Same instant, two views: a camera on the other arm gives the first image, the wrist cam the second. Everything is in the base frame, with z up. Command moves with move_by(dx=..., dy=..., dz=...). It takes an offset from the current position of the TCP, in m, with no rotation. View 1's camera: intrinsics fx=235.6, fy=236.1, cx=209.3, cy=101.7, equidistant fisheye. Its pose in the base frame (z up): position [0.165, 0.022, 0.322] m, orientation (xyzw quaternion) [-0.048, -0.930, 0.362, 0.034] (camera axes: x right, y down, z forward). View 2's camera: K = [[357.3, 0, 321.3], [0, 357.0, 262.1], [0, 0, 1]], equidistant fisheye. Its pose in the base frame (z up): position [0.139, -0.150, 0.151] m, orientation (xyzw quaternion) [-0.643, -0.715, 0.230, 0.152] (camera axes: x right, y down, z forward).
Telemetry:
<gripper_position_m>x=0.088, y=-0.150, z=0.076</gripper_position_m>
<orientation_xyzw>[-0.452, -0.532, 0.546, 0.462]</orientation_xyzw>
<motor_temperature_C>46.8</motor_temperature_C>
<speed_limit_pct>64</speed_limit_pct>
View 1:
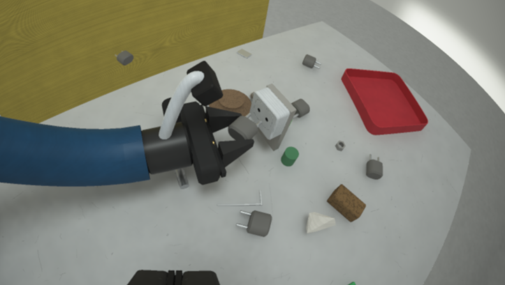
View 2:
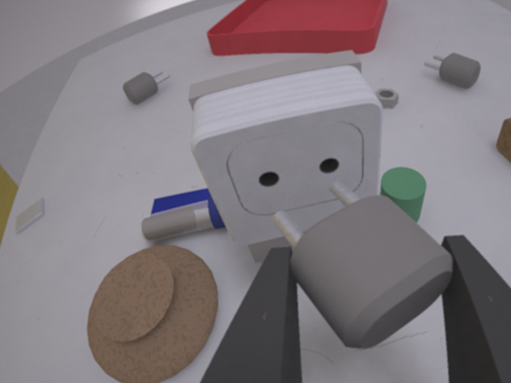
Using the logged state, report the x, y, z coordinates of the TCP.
x=0.088, y=-0.150, z=0.076
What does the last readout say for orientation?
[-0.452, -0.532, 0.546, 0.462]
